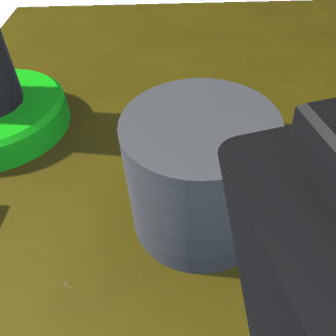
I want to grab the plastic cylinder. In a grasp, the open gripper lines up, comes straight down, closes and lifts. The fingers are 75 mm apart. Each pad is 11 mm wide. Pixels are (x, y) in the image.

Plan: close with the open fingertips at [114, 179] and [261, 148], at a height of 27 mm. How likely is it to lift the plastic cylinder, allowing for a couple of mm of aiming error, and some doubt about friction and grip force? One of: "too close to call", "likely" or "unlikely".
likely
